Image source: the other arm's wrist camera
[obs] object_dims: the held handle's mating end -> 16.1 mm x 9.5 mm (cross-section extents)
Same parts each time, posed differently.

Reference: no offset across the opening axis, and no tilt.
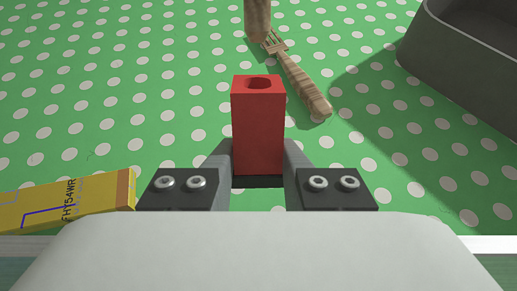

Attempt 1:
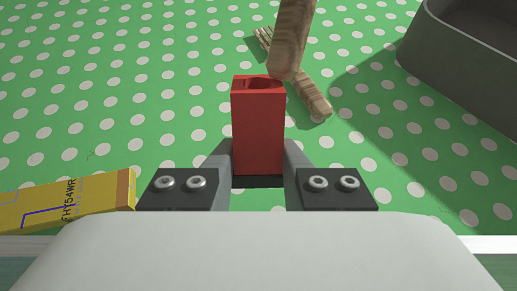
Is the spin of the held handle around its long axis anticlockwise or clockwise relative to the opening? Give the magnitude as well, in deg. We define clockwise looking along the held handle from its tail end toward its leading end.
30.3° anticlockwise

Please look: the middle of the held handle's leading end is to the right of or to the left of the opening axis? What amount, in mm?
8.9 mm right

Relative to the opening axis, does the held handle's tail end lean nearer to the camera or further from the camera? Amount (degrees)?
16.1° further

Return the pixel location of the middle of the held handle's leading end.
x=279, y=79

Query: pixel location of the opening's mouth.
x=257, y=82

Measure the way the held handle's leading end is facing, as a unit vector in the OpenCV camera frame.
[-0.23, 0.95, 0.23]

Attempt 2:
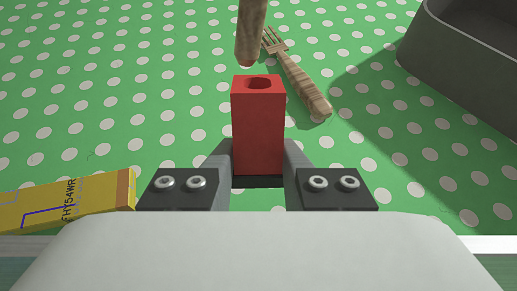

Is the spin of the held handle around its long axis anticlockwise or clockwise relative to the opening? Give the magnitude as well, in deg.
3.7° clockwise

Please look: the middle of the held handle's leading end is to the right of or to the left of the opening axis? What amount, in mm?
4.5 mm left

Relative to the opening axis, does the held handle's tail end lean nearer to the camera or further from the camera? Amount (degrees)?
9.9° nearer

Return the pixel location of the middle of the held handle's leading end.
x=245, y=61

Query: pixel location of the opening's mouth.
x=257, y=82

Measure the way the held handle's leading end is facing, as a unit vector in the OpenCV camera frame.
[-0.16, 0.77, 0.62]

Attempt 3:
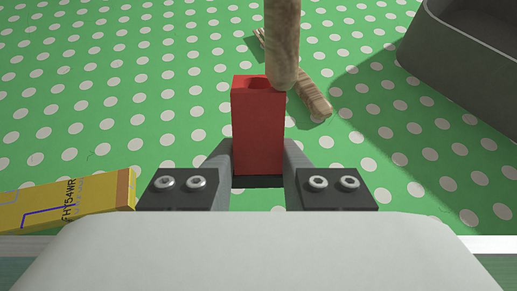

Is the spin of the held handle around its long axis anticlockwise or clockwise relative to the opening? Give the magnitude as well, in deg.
15.3° anticlockwise

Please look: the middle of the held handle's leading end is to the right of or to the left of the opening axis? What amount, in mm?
9.3 mm right

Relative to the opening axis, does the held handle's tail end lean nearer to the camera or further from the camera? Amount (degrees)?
1.2° nearer

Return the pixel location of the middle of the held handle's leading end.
x=281, y=86

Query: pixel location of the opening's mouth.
x=257, y=82

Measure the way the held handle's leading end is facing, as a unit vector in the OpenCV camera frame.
[0.03, 0.86, 0.50]

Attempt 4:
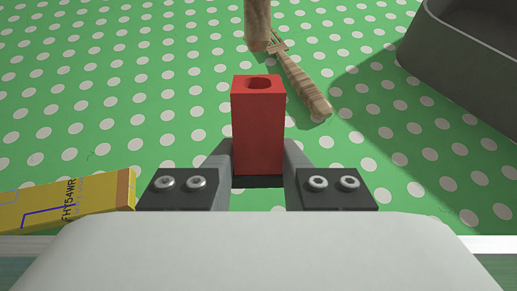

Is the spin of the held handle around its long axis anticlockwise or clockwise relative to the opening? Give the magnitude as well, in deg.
6.3° anticlockwise

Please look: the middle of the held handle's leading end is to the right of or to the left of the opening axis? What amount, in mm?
0.0 mm

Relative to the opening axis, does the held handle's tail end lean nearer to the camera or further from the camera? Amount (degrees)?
7.2° further

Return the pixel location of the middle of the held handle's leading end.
x=257, y=51

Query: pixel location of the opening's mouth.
x=257, y=82

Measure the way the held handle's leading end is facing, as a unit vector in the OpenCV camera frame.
[0.01, 0.93, 0.37]

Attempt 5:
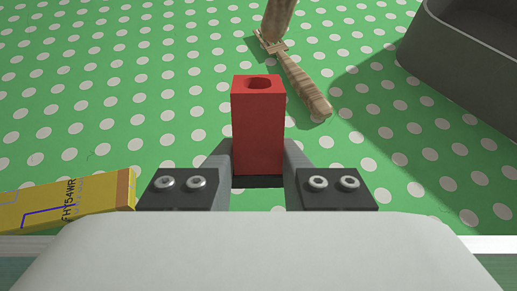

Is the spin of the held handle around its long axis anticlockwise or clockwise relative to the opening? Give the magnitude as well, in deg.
10.6° clockwise

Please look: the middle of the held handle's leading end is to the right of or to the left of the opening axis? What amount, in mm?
4.8 mm right

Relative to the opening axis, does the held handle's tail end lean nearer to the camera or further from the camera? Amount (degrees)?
0.9° further

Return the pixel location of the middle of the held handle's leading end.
x=269, y=40

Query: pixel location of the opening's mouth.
x=257, y=82

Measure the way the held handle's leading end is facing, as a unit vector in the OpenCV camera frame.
[-0.32, 0.83, 0.45]
